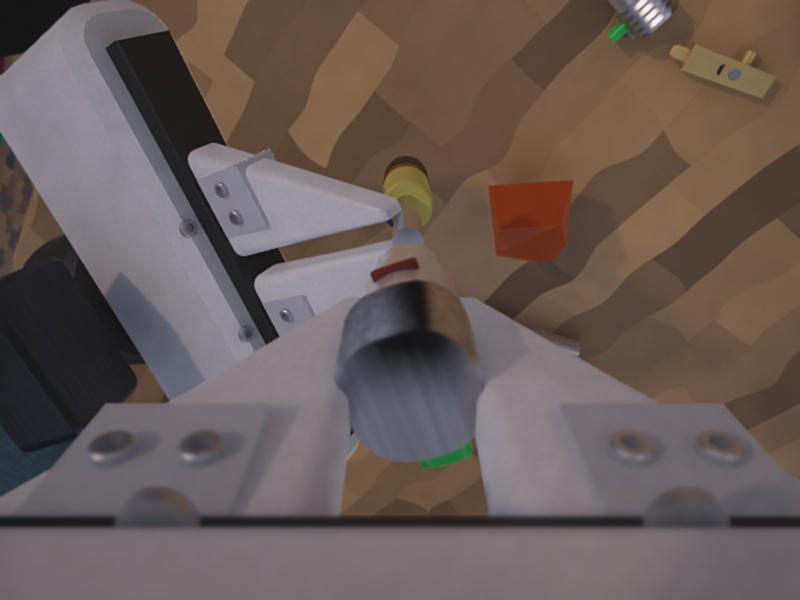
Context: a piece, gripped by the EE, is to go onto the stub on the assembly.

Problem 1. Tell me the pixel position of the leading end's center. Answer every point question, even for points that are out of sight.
(409, 275)

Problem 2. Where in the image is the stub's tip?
(408, 242)

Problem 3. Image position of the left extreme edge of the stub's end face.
(392, 243)

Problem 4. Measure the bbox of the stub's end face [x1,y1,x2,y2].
[392, 227, 423, 257]

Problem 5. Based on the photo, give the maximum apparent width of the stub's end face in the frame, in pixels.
31

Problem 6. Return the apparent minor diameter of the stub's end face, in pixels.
29

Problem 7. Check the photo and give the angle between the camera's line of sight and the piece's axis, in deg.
21.2

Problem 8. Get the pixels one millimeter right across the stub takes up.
4.7

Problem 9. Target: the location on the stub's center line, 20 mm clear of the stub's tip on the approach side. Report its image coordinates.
(409, 276)

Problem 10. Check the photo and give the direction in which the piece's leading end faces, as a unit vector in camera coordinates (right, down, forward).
[0.00, -0.38, 0.93]

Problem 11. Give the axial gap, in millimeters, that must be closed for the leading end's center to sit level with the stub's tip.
19.2 mm

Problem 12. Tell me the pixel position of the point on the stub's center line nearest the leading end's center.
(409, 275)

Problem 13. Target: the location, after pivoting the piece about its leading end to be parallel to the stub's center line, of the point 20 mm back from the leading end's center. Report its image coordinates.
(410, 322)

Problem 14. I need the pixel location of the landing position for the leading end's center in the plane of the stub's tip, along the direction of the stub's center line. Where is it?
(408, 242)

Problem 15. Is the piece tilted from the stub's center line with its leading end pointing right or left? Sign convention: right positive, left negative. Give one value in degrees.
0.0
